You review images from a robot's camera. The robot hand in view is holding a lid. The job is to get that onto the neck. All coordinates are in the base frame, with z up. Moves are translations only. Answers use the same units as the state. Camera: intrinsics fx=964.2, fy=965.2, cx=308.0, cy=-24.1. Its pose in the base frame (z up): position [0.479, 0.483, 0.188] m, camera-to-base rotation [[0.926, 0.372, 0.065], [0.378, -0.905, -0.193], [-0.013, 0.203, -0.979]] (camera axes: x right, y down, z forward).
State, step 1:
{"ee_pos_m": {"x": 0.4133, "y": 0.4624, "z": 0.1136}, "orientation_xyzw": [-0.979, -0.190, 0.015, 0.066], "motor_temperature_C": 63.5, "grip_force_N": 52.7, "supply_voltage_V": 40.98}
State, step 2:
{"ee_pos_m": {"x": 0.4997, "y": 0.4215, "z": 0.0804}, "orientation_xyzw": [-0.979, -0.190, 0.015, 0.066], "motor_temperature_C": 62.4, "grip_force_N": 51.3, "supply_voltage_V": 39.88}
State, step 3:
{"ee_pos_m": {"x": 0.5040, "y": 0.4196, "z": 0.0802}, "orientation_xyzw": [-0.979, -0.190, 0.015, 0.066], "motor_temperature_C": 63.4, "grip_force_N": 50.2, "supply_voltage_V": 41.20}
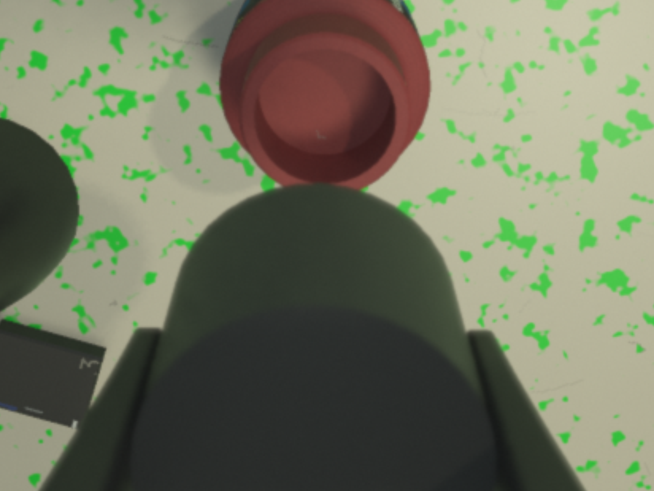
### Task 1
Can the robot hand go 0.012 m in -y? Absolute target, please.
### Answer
{"x": 0.5040, "y": 0.4076, "z": 0.0802}
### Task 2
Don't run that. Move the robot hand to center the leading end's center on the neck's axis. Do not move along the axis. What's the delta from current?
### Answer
{"x": -0.0004, "y": 0.0055, "z": 0.0000}
